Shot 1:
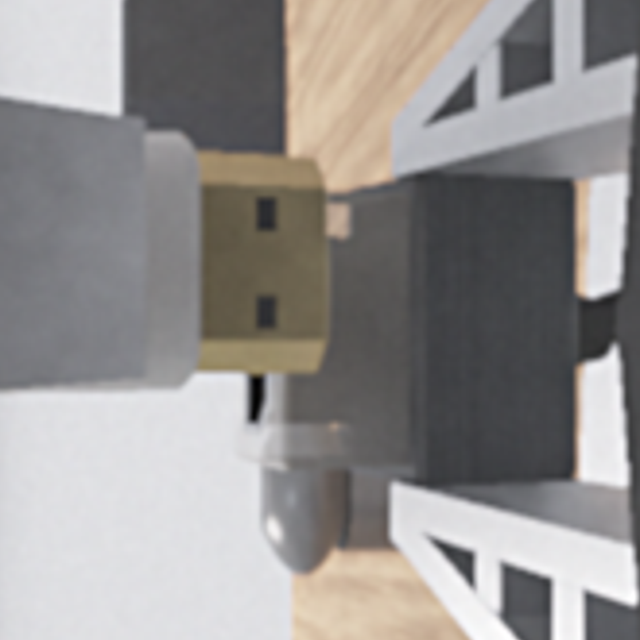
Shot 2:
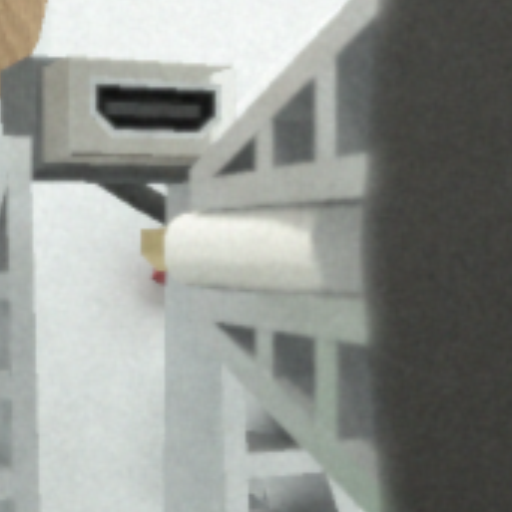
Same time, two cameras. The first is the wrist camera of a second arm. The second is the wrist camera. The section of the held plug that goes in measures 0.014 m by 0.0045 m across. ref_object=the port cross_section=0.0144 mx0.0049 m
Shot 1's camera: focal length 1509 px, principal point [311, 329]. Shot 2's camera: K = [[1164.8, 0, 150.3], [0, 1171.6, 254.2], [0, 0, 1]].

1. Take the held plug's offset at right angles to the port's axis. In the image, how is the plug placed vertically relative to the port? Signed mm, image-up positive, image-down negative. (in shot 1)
+5 mm
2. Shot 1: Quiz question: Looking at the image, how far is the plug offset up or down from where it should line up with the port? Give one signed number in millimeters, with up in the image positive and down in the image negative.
+5 mm
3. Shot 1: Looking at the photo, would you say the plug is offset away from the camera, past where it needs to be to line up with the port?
No
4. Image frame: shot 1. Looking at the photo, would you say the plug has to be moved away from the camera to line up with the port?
Yes
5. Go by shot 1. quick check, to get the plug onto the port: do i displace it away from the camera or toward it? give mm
away from the camera, 15 mm
